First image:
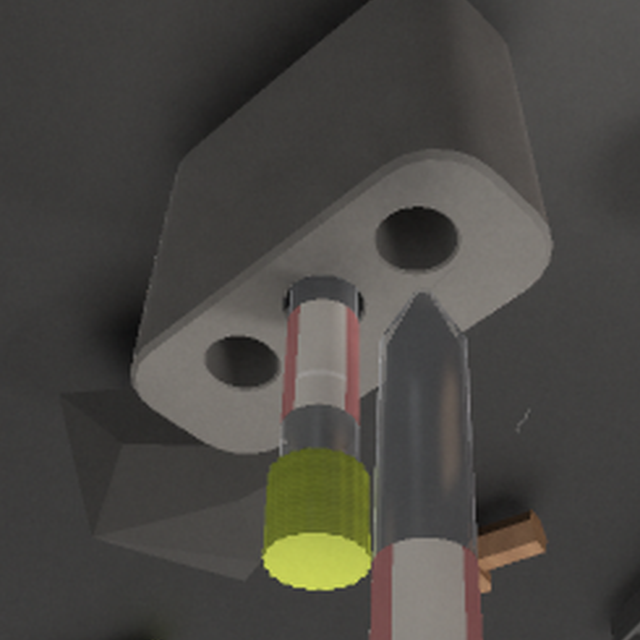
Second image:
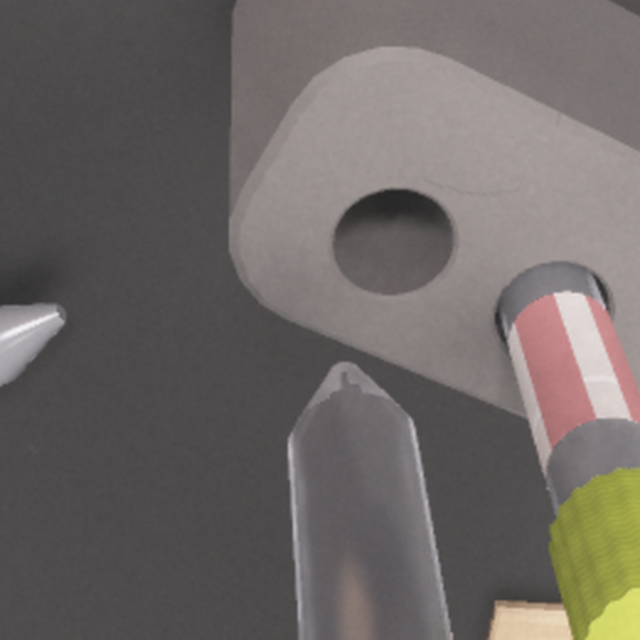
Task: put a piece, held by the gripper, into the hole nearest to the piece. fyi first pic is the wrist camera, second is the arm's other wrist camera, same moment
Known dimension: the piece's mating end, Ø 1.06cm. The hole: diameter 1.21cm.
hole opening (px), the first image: x=416, y=241
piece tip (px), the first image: x=423, y=295
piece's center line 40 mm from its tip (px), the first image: x=425, y=557
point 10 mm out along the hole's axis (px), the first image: x=419, y=287
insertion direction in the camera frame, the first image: [-0.08, -0.55, 0.83]
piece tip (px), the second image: x=344, y=374
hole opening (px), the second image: x=394, y=245
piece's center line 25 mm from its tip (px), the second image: x=368, y=581
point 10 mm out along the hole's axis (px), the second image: x=403, y=299
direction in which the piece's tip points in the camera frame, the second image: [-0.17, -0.42, 0.89]
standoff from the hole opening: 0.0186 m
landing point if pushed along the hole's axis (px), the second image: x=333, y=265
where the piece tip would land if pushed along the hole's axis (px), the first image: x=417, y=206
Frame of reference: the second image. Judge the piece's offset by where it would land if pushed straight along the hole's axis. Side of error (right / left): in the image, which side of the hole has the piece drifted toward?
Left
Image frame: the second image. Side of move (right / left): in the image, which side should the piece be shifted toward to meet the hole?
Right
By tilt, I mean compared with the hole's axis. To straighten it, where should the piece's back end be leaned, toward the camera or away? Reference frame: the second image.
It should be leaned toward the camera.
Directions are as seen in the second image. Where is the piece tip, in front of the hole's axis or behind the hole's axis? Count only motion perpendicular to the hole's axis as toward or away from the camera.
behind
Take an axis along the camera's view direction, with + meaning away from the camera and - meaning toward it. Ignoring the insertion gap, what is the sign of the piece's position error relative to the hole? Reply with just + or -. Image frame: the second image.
+
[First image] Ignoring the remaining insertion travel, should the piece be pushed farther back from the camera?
Yes.
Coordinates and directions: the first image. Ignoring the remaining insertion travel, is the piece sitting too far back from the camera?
No.
